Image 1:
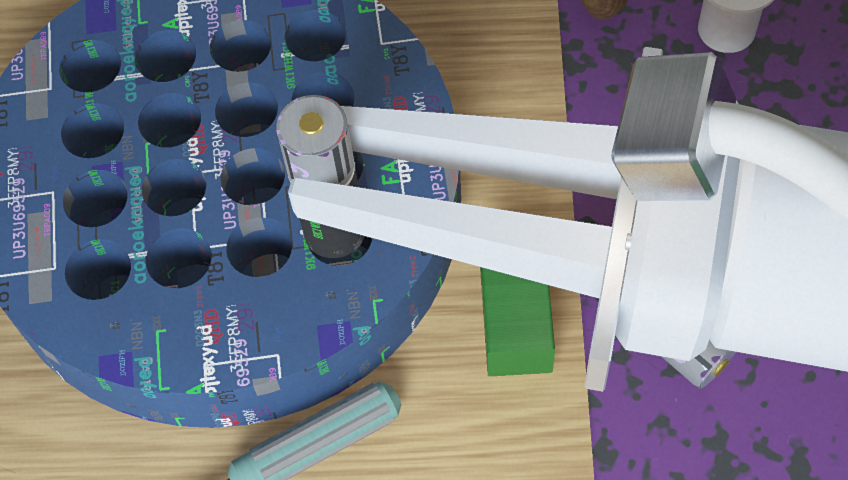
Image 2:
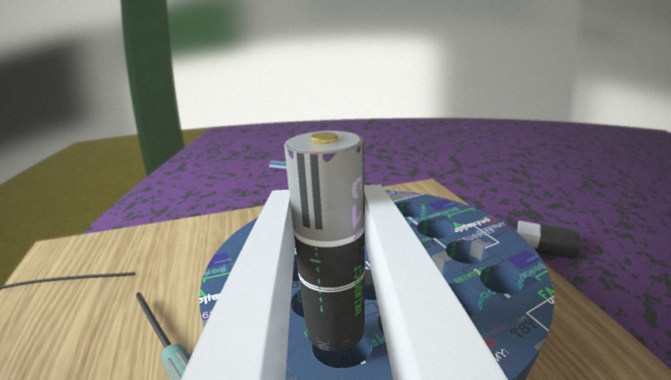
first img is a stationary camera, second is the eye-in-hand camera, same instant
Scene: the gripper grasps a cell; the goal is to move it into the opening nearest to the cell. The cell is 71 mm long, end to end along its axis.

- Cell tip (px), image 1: [334, 230]
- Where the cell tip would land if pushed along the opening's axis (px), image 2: [336, 344]
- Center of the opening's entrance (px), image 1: [339, 235]
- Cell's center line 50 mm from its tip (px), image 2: [327, 207]
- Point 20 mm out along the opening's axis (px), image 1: [333, 208]
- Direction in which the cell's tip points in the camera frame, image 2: [0.04, 0.91, 0.41]
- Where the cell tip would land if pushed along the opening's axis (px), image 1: [336, 241]

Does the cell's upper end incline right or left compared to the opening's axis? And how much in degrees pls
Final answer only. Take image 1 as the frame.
0.0°

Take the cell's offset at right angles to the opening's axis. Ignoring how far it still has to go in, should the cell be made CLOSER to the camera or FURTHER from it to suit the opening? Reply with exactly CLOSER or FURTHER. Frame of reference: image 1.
FURTHER

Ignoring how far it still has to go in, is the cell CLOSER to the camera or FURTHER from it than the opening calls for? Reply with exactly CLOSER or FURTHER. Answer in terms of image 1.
CLOSER
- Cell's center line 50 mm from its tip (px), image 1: [318, 157]
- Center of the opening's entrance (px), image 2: [342, 344]
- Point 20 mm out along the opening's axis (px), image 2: [340, 307]
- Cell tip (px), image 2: [335, 330]
